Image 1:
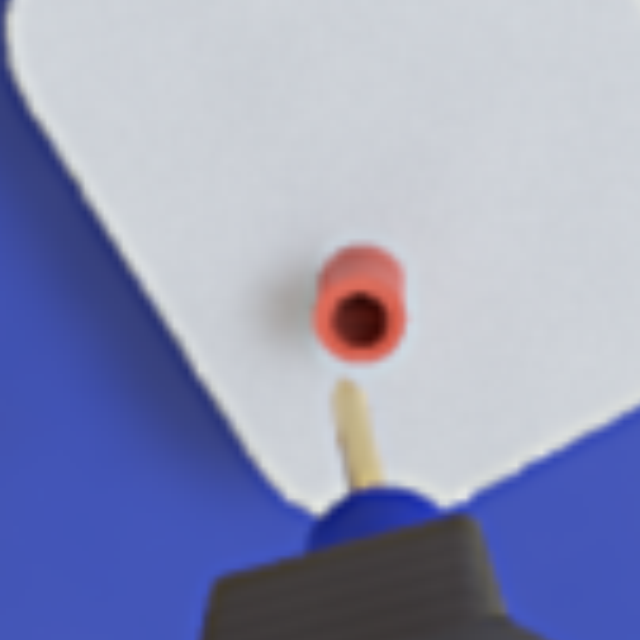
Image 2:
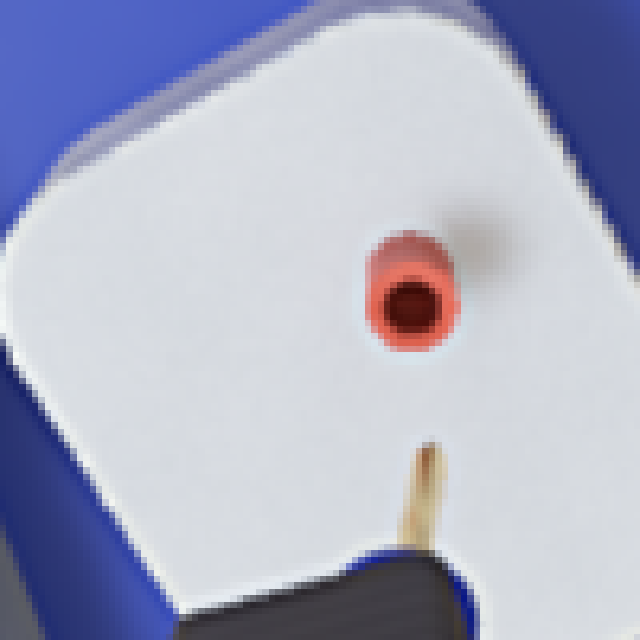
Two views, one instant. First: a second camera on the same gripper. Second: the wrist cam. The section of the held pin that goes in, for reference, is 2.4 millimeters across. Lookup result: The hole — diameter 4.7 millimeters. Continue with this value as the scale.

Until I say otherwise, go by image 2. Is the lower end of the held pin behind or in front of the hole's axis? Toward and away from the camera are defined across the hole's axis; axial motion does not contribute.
Behind
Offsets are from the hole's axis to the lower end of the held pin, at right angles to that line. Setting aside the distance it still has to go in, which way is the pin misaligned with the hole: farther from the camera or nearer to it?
Farther
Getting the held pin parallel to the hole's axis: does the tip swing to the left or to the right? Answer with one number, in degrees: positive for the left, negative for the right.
6
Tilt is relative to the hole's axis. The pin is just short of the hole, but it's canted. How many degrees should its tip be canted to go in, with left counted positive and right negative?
+6°
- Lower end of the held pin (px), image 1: (343, 378)
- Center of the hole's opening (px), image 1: (360, 321)
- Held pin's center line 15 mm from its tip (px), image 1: (364, 473)
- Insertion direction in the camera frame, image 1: [0.00, -0.22, 0.97]
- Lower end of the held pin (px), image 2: (433, 442)
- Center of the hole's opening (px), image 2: (412, 308)
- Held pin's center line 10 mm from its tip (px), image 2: (422, 502)
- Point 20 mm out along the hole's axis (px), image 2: (421, 403)
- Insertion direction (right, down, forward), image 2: [0.00, -0.22, 0.97]
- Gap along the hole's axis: 19.5 mm
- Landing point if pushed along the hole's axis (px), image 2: (422, 344)
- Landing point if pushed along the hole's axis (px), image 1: (349, 285)
